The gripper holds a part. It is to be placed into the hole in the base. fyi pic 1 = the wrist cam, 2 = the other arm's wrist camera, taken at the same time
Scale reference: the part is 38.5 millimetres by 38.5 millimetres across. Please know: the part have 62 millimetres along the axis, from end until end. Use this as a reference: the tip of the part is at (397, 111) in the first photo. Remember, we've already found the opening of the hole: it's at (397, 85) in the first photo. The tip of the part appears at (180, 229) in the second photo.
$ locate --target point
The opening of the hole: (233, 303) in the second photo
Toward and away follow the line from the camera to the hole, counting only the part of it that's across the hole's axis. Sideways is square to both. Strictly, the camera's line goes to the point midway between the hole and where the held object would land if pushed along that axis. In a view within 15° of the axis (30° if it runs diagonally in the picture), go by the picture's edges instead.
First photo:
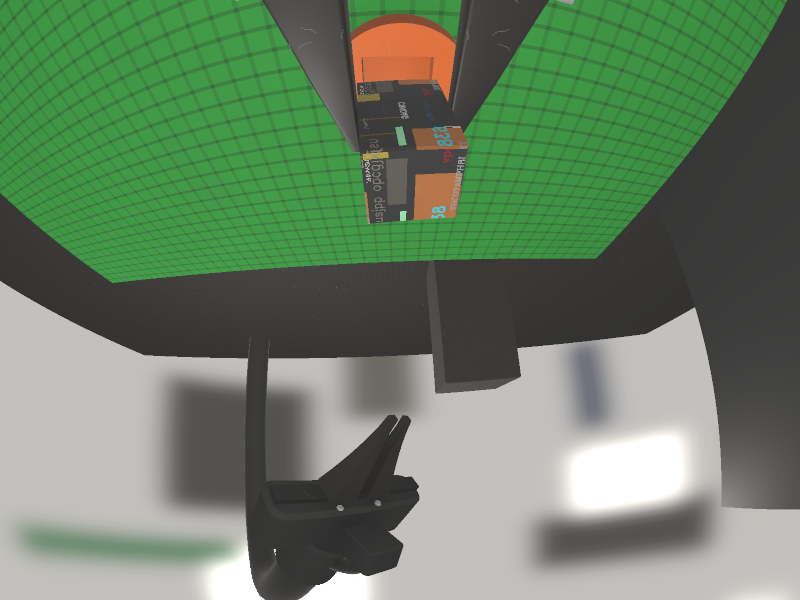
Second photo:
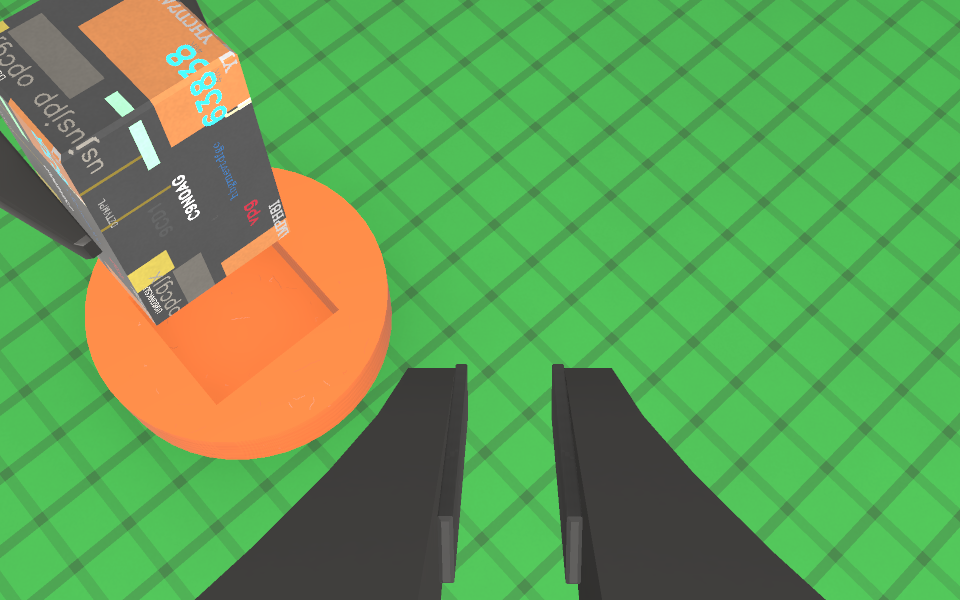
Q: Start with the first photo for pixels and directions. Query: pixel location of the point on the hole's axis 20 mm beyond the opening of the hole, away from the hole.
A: (398, 101)
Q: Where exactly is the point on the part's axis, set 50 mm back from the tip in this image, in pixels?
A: (409, 168)
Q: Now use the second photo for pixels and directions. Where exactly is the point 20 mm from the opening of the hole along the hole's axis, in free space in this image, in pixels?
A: (217, 273)
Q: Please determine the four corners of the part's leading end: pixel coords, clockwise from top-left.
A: (75, 226), (199, 146), (286, 233), (158, 322)
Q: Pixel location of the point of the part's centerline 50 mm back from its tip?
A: (115, 91)
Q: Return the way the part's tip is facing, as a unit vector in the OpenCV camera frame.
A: [0.01, 0.50, 0.87]
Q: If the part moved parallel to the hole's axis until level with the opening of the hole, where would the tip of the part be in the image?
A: (216, 293)
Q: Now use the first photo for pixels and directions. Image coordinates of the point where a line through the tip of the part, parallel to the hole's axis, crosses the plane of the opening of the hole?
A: (394, 77)
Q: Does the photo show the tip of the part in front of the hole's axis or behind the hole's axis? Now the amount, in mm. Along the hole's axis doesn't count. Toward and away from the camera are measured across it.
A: In front, 6 mm
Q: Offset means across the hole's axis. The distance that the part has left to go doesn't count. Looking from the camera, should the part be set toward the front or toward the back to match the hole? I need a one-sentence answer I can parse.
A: It should be set toward the back.
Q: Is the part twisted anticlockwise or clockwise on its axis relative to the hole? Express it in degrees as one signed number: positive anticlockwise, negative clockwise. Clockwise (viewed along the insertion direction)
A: 1
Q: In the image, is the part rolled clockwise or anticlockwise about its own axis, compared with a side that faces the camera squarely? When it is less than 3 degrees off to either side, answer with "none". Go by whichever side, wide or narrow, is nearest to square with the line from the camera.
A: Clockwise
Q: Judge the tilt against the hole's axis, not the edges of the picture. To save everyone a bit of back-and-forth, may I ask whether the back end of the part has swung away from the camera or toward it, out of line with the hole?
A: Toward
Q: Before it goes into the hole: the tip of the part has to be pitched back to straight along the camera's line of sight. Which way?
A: Toward the lens
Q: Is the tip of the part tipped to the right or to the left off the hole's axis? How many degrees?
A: Left, 4 degrees
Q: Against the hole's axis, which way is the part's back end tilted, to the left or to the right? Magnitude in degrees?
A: Right, 4 degrees
